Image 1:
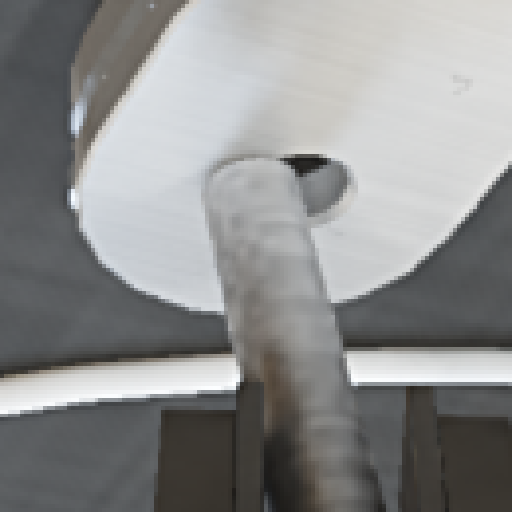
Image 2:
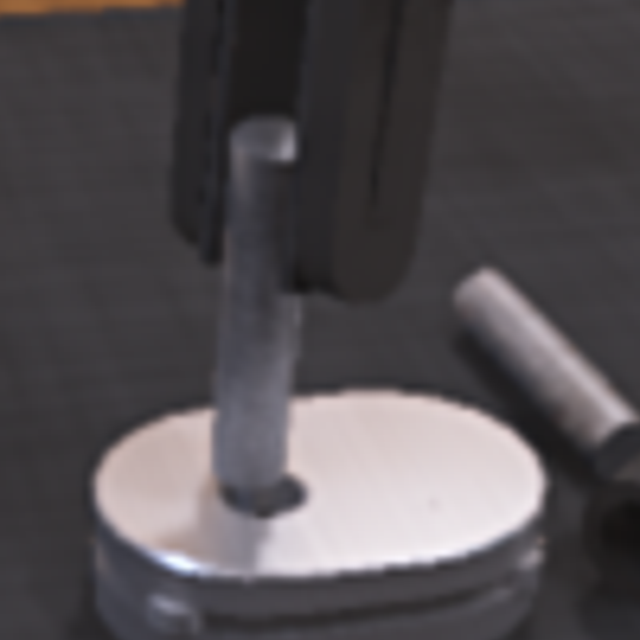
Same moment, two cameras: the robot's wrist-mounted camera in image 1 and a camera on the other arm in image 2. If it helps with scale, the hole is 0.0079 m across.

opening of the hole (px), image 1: (299, 193)
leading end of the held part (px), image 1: (249, 190)
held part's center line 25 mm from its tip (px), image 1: (321, 489)
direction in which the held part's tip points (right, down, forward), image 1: [-0.19, -0.64, 0.75]
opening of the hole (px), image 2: (263, 492)
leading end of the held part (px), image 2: (247, 466)
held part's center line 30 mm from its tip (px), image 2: (268, 204)
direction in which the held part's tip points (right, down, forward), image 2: [-0.06, 0.80, 0.59]
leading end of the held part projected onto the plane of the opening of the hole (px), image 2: (247, 471)
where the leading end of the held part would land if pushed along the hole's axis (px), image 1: (248, 185)
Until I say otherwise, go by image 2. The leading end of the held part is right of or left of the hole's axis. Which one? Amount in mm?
left, 1.7 mm
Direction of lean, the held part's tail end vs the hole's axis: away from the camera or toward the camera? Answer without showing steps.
toward
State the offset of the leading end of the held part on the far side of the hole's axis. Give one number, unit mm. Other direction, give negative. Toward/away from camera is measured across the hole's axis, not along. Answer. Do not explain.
3.9
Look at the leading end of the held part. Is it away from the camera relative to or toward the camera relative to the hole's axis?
away
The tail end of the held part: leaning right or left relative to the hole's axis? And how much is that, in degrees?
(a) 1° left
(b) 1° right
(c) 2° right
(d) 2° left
c
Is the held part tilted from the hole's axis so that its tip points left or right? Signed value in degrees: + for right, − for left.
-2
